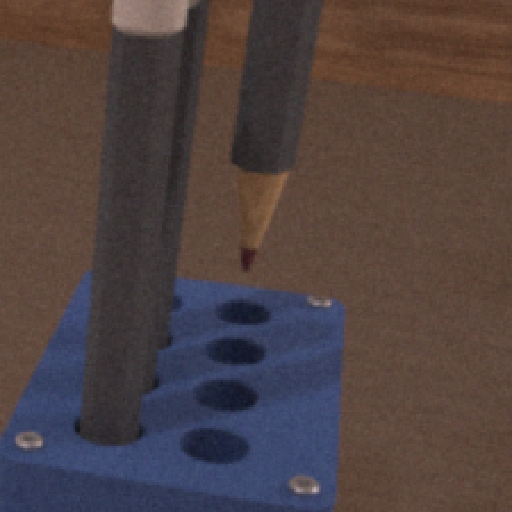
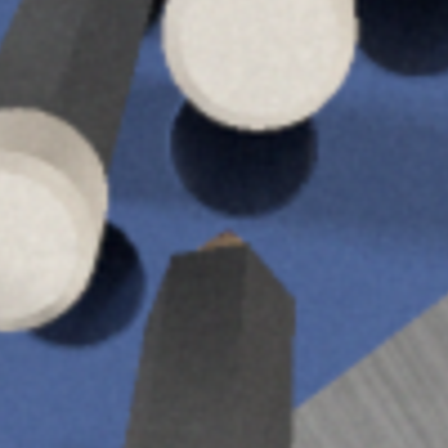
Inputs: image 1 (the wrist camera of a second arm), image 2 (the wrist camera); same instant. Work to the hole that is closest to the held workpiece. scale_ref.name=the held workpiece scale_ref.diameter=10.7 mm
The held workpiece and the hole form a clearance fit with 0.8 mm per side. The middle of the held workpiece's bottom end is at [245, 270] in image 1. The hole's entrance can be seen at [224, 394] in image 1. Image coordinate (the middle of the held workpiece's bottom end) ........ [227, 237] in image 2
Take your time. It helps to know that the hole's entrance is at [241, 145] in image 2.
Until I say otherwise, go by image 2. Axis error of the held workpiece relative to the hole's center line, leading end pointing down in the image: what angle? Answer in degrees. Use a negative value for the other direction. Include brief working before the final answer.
Leading end at [227, 237]
30 mm back along its center line: [215, 361]
If it were straight, that would be at [215, 363]
The difference has a component of 2.6 px up in the image
At about 14.23 px/mm, that's 2.6 / 14.23 = 0.2 mm
Its tail end leans asin(0.2 / 30) = 0° that way
Answer: 0

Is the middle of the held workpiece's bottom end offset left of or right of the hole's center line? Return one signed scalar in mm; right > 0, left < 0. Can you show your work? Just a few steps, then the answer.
Leading end at [227, 237], hole at [241, 145]
Gap along the axis ≈ 25.3 mm
Pushed straight in, it lands at [236, 153]
Its miss has a component of 5.3 px left
Scale that way ≈ 11.82 px/mm
Offset = 5.3 / 11.82 = 0.4 mm
Answer: -0.4
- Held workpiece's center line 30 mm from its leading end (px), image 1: [272, 96]
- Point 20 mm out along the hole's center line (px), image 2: [235, 210]
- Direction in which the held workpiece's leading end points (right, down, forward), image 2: [0.08, -0.42, 0.90]
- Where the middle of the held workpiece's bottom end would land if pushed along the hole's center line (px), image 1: [225, 396]
